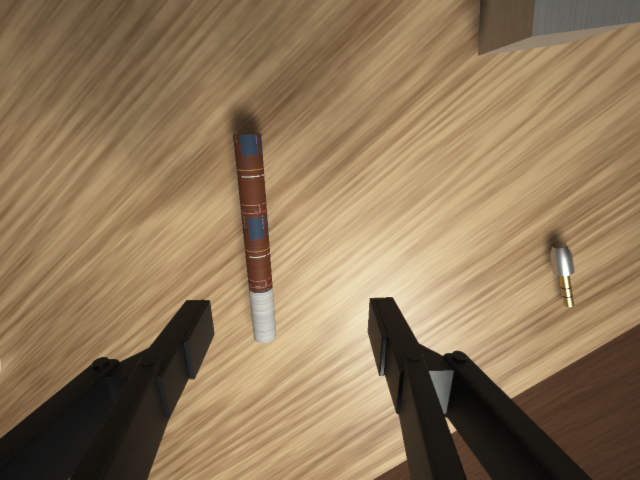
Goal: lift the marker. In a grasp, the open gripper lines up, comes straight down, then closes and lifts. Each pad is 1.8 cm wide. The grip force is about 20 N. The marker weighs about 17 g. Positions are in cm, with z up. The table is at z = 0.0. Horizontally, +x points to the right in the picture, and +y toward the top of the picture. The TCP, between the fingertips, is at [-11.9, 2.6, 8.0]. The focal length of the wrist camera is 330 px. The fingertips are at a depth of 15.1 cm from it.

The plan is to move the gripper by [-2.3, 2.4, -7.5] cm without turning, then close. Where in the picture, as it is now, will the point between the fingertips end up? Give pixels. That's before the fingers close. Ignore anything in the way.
[260, 217]

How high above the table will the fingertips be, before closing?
0.5 cm

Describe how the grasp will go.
It's held firmly, and lifts cleanly.
